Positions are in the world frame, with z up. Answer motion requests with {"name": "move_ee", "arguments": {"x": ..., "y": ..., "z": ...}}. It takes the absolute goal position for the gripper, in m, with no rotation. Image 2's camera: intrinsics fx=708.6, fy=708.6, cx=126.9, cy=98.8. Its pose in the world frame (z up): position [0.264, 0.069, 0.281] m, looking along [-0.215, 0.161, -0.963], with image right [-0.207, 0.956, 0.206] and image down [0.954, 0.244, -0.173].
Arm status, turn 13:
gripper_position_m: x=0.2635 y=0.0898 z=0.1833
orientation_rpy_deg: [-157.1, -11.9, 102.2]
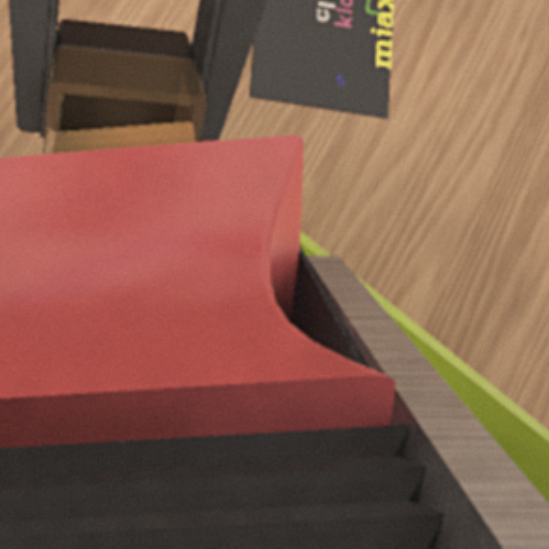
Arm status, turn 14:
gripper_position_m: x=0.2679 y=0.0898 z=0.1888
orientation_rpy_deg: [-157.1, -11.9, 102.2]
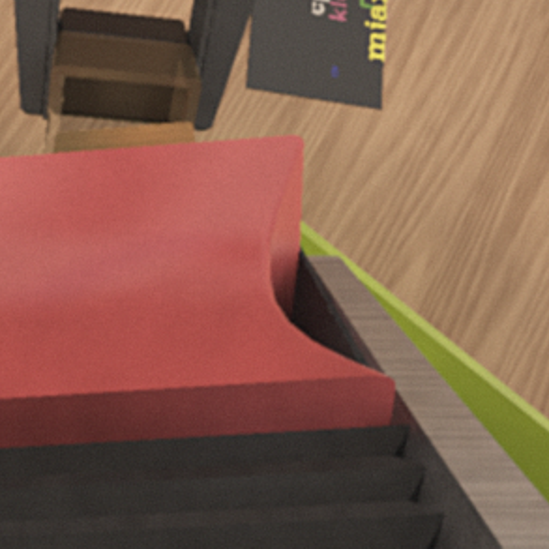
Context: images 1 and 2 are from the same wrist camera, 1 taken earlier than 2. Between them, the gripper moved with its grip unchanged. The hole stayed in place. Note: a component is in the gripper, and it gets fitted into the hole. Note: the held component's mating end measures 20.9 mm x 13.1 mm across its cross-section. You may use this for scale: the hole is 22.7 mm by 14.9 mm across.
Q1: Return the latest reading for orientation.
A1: [-157.1, -11.9, 102.2]
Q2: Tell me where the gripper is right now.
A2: x=0.2679 y=0.0898 z=0.1888
